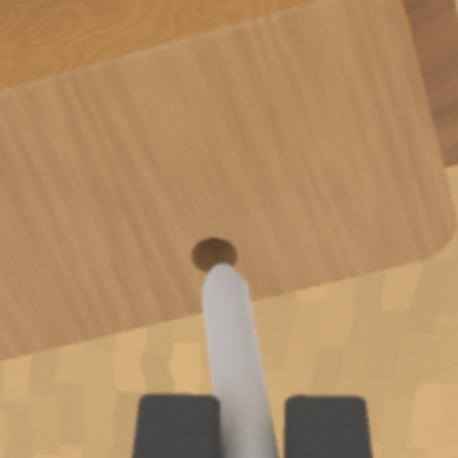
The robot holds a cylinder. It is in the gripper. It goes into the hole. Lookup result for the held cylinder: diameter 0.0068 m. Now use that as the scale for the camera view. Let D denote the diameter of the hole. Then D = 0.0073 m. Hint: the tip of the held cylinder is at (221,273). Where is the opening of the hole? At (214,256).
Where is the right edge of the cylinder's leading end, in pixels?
(234,273)

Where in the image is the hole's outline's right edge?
(237,256)

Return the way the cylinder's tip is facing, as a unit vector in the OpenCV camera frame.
[-0.10, -0.49, 0.86]

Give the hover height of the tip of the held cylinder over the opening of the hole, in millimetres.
8

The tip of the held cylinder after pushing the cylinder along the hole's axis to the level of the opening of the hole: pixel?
(222,239)

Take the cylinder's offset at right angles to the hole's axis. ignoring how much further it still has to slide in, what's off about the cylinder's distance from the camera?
it's too close

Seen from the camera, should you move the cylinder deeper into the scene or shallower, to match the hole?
Deeper

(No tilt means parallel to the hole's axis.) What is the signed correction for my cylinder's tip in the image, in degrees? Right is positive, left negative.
6°

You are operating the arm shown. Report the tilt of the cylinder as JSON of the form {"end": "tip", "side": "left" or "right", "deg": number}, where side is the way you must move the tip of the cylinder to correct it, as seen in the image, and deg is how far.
{"end": "tip", "side": "right", "deg": 6}
